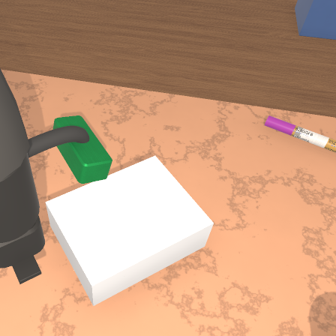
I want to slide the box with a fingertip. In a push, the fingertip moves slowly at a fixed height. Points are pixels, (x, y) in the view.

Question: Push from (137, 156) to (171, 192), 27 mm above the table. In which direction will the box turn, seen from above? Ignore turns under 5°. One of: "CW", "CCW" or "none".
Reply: CW
